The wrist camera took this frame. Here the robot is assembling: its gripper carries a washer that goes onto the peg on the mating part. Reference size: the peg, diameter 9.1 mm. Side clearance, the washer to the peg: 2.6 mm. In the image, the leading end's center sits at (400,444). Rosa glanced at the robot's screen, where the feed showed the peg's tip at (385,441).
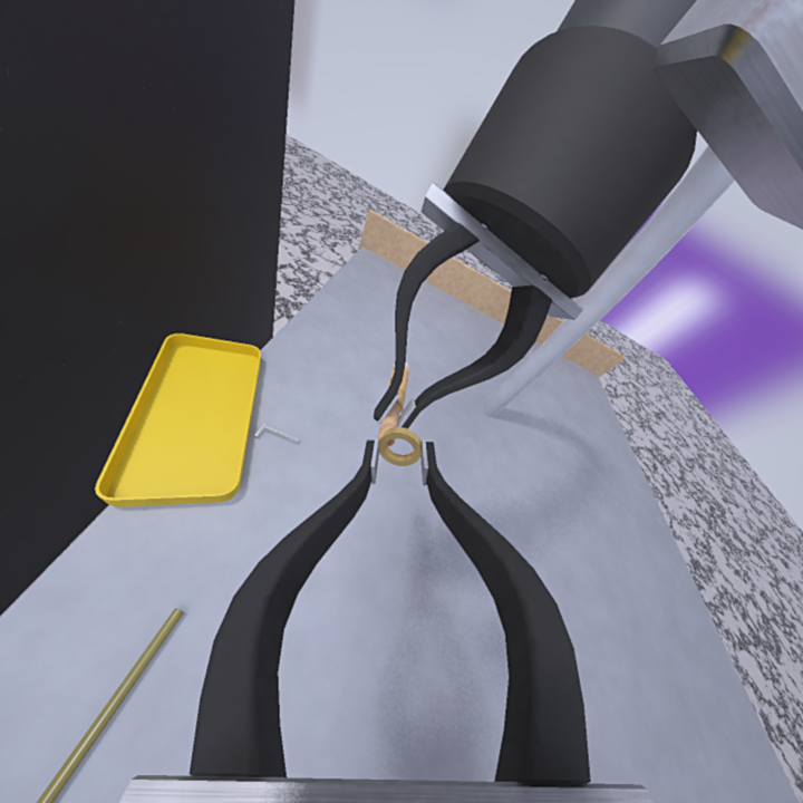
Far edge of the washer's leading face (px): (398,459)
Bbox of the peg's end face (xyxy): [379, 437, 391, 446]
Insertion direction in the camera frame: [0.08, -0.52, 0.85]
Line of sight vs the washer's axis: 42°
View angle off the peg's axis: 40°
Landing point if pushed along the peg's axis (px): (401,442)
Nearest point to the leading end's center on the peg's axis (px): (385,443)
